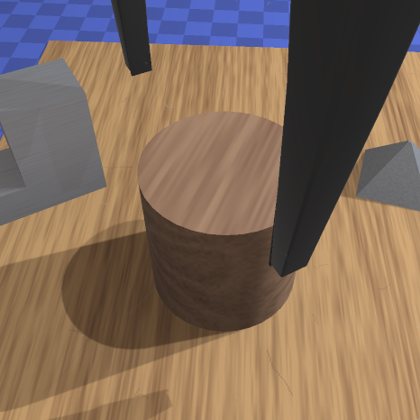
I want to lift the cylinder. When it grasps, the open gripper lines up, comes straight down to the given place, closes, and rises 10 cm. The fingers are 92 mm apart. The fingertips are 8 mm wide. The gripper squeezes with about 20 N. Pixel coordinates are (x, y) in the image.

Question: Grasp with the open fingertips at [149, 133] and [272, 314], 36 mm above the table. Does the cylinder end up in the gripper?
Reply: Yes.
